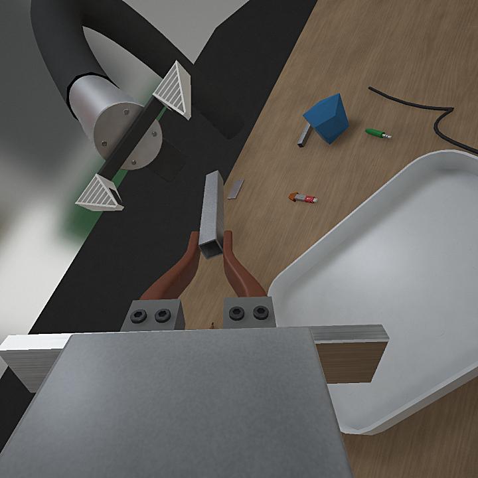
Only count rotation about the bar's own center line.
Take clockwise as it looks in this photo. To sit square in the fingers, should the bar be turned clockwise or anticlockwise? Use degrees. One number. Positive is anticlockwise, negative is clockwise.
-21

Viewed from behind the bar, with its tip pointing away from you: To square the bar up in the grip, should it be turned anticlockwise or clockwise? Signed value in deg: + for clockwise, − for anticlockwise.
21

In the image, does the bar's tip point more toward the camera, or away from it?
away

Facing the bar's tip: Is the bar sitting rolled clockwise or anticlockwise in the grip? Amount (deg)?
clockwise, 21 degrees

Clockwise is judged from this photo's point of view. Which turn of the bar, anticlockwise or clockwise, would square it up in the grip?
clockwise
